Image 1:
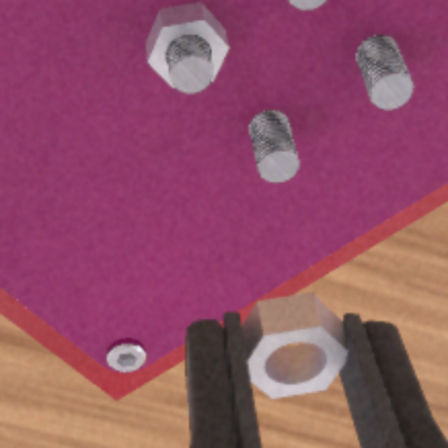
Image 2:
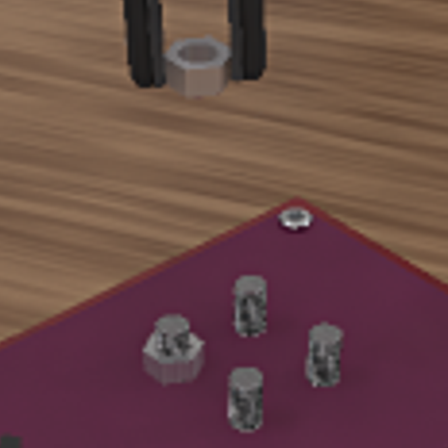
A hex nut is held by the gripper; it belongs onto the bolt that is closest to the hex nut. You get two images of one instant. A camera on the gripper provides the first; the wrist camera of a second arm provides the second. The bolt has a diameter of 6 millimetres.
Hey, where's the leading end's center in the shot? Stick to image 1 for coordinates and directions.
[287, 327]

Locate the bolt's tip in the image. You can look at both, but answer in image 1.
[191, 75]

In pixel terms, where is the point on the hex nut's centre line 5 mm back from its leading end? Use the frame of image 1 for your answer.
[295, 363]

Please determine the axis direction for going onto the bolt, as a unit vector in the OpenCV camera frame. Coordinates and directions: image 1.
[-0.06, -0.70, 0.71]

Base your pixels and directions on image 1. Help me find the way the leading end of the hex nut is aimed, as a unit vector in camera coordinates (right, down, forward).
[-0.08, -0.72, 0.69]

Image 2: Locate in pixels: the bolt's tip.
[172, 324]

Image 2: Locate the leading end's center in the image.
[198, 82]

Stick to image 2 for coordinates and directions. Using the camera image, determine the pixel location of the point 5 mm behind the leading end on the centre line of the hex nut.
[198, 53]

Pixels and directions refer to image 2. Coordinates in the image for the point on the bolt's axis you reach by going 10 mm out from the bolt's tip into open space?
[170, 279]

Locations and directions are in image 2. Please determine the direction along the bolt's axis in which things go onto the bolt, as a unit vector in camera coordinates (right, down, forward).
[0.04, 0.74, 0.68]

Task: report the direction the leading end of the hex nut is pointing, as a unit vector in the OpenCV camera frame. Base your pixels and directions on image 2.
[0.02, 0.72, 0.69]

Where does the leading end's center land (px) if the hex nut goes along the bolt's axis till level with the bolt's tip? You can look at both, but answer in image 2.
[202, 323]

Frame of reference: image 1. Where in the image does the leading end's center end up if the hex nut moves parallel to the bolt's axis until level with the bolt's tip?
[233, 73]

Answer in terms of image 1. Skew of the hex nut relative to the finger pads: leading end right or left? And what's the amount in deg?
Left, 4 degrees

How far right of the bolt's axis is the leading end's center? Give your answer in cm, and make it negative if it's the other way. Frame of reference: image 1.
0.54

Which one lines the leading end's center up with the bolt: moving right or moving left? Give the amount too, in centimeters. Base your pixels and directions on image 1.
Left, 0.54 cm

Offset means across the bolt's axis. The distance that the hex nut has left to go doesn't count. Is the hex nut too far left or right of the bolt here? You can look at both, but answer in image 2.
right

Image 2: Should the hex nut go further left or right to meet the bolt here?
left

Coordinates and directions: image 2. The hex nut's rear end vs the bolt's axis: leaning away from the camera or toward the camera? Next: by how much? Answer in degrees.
Toward, 1 degree

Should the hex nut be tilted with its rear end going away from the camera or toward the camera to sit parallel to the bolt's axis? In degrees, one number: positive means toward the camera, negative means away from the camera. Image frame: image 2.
-1
